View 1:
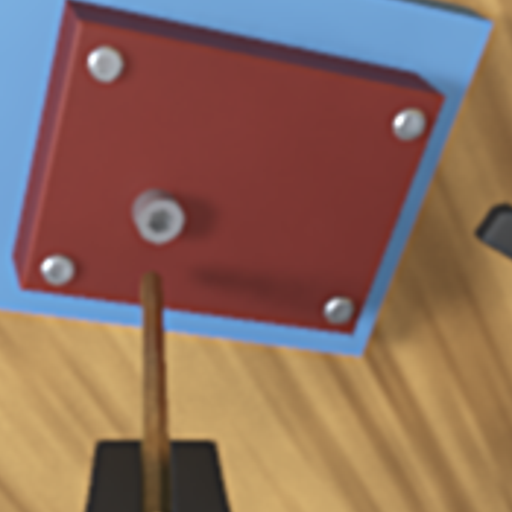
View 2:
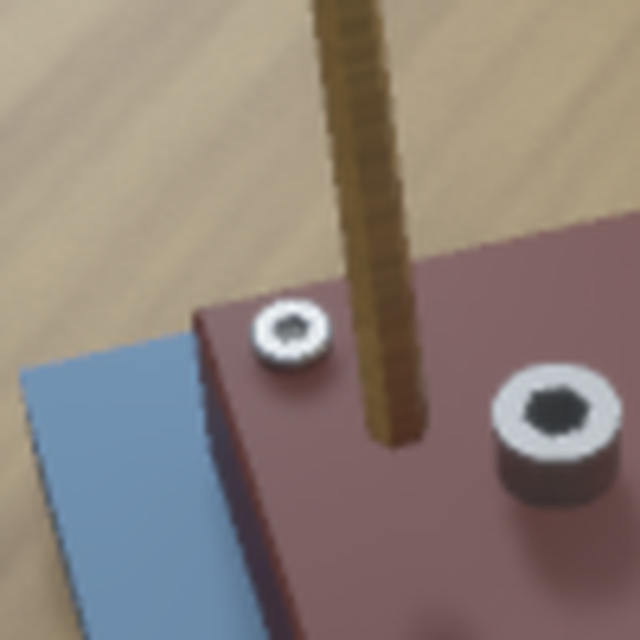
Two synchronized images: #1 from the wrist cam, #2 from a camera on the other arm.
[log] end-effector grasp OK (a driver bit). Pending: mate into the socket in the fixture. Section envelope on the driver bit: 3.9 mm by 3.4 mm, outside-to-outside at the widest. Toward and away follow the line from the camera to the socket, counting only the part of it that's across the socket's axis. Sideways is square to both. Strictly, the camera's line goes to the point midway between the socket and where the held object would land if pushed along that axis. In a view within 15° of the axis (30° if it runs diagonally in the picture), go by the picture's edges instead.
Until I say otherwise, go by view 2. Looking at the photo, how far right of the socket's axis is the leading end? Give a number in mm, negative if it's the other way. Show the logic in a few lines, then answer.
Leading end at (398, 432), socket at (556, 411)
Gap along the axis ≈ 2.1 mm
Pushed straight in, it lands at (400, 455)
Its miss has a component of 157.8 px left
Scale that way ≈ 16.52 px/mm
Offset = 157.8 / 16.52 = 9.6 mm
So: -9.6
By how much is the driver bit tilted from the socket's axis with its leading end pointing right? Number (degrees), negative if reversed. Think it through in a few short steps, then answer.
Leading end at (398, 432)
20 mm back along its center line: (364, 152)
If it were straight, that would be at (383, 194)
The difference has a component of 18.9 px left
At about 17.91 px/mm, that's 18.9 / 17.91 = 1.1 mm
Its rear end leans asin(1.1 / 20) = 3° that way, so its leading end points right
So: 3
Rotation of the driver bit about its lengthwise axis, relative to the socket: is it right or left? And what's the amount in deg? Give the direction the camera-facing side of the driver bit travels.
Hard to tell from this view: probably between 1 deg left and 31 deg right. I'd look again from closer, or from another side.
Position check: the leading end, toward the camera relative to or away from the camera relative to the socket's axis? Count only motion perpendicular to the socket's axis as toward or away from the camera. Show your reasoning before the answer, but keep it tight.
View 2: leading end at (398, 432), socket at (556, 411)
View 1: leading end at (151, 280), socket at (160, 221)
Let g be the gap along the axis, d the offset away from view 2's camera, and s the offset to the right in view 2
s ≈ -9.6 mm
In view 2 it looks -1.2 mm out along the axis: 0.66 g + 0.75 d + 0.03 s = -1.2
In view 1 it looks 8.1 mm out along the axis: 0.45 g - 0.73 d - 0.52 s = 8.1
Solving: g = 2.0 mm, d = -3.0 mm
So: toward
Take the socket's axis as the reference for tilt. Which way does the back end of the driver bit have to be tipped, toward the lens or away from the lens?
Toward the lens
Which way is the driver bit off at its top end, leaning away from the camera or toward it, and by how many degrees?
Away from the camera, 11°
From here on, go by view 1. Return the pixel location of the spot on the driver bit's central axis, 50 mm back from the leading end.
(155, 430)
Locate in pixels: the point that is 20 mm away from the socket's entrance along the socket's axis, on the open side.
(187, 273)
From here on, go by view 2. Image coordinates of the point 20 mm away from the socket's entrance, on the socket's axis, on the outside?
(553, 175)
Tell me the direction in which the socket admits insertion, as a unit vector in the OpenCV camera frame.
[0.03, 0.67, 0.74]
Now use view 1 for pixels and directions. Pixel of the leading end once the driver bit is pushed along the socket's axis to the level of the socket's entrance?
(149, 274)
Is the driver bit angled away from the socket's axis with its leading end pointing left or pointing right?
right
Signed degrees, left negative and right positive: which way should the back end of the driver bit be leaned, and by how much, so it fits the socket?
+9°
